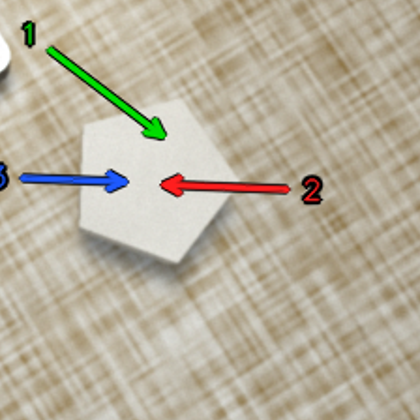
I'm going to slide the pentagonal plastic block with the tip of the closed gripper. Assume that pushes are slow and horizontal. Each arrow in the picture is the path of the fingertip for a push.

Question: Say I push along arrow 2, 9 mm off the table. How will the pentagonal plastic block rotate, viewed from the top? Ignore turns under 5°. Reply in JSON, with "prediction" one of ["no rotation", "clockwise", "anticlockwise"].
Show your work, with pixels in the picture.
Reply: The push goes from (286, 189) to (164, 184).
In the picture, it goes mostly left.
The center of mass is at (148, 182).
The push's line passes through the center of mass.
Pushing left, through the center of mass, slides it with almost no turn.
Answer: {"prediction": "no rotation"}
